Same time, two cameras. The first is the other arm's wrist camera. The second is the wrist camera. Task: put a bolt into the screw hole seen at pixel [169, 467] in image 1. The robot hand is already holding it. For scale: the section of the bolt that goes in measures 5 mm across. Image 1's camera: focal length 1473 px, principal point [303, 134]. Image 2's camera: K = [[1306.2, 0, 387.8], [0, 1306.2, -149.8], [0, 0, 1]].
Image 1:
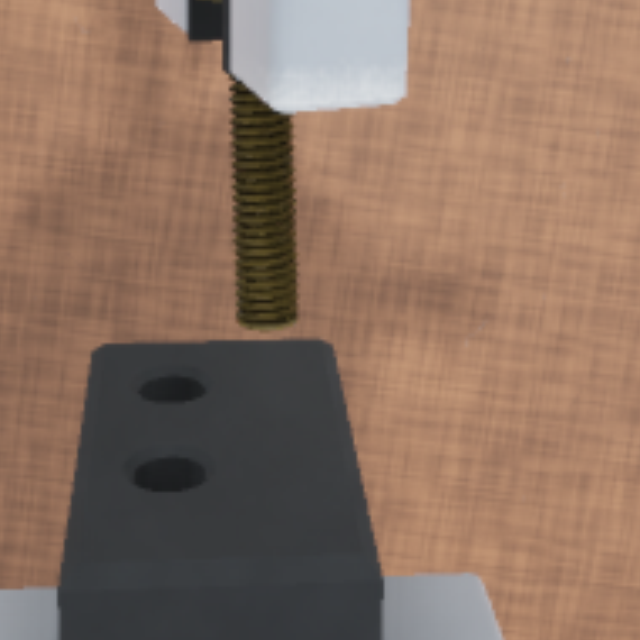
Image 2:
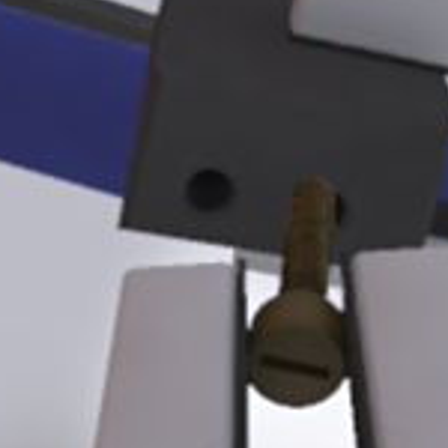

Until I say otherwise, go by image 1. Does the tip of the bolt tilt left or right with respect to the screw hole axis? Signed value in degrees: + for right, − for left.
1
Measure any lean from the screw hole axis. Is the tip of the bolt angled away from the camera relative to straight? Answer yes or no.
no
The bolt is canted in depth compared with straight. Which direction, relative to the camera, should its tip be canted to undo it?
Away from the camera
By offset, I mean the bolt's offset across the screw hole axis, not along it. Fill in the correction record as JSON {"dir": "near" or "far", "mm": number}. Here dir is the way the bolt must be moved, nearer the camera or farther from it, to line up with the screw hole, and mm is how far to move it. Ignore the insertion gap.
{"dir": "near", "mm": 4}
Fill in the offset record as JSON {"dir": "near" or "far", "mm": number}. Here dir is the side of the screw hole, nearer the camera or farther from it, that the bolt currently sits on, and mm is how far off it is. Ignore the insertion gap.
{"dir": "far", "mm": 4}
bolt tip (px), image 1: [267, 321]
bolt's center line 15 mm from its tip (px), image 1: [262, 132]
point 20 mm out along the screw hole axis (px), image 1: [165, 224]
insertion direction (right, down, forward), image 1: [-0.01, 0.95, 0.30]
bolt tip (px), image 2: [312, 196]
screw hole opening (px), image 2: [322, 213]
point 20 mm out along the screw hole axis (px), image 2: [332, 310]
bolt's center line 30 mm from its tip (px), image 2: [295, 365]
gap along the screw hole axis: 10 mm
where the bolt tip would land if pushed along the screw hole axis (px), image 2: [308, 151]
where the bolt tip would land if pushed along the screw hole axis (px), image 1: [267, 441]
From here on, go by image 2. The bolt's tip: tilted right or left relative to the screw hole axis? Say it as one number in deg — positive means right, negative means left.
5
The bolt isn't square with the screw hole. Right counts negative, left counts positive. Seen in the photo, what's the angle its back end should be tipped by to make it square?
-5°
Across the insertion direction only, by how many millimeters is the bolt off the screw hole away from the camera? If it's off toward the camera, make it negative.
-8 mm
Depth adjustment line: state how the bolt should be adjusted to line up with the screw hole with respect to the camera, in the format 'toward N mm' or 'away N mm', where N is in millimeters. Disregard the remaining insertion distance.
away 8 mm
